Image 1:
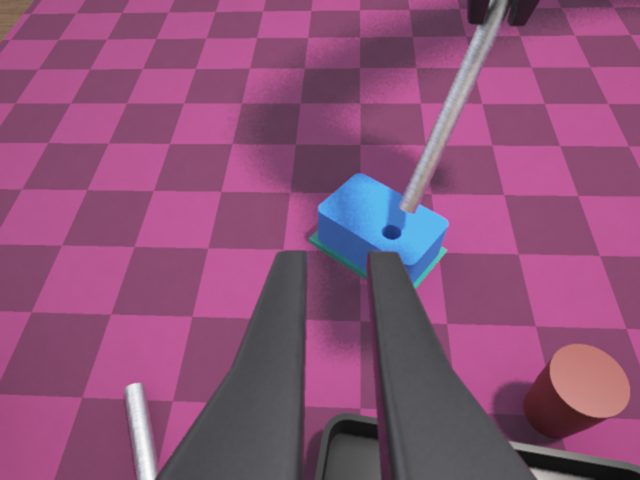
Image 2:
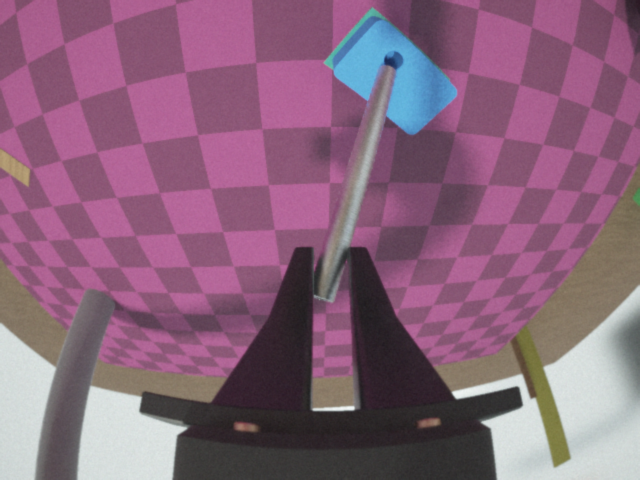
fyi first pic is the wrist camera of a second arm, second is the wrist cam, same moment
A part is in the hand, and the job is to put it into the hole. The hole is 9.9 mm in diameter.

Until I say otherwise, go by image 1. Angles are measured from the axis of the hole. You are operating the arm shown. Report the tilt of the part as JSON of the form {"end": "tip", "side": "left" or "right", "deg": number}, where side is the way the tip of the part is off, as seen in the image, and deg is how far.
{"end": "tip", "side": "left", "deg": 11.5}
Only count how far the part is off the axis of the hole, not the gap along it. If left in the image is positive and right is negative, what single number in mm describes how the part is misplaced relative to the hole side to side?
-5.1 mm
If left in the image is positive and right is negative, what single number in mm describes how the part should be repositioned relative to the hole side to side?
+5.1 mm
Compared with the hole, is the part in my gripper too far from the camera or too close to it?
It's too far from the camera.
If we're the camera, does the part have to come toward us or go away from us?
toward us
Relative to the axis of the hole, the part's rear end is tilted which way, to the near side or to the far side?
Far side
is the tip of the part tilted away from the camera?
no
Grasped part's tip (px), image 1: [406, 209]
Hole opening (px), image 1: [391, 231]
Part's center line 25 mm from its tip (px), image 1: [428, 161]
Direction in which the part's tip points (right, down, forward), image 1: [-0.33, 0.86, 0.39]
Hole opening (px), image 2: [393, 60]
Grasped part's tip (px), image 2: [386, 72]
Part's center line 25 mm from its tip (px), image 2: [376, 109]
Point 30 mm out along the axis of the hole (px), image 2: [409, 78]
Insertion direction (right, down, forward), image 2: [0.00, -0.75, 0.67]
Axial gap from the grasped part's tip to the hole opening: 13.3 mm
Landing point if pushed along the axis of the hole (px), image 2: [381, 65]
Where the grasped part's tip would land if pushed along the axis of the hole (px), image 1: [402, 227]
